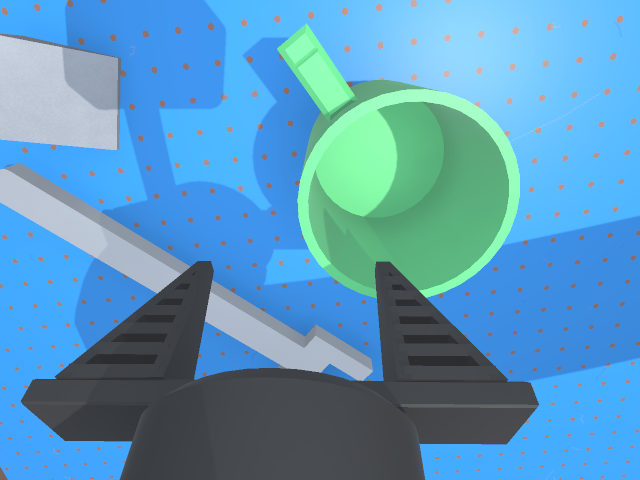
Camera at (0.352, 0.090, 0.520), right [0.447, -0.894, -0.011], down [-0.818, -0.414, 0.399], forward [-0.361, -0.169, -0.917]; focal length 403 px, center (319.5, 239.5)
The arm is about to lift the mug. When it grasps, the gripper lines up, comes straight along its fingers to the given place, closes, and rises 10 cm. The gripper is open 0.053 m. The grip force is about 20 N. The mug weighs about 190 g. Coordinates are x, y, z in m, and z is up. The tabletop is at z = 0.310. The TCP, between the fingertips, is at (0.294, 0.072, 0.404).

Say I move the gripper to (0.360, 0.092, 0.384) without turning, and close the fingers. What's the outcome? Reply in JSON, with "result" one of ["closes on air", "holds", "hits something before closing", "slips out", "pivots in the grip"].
{"result": "closes on air"}

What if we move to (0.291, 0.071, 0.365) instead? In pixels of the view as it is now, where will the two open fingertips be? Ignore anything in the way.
(236, 228) and (363, 229)

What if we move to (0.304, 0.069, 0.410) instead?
(228, 253) and (403, 253)

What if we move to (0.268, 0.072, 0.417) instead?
(173, 349) and (340, 350)

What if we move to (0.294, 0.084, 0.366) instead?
(209, 212) and (340, 212)
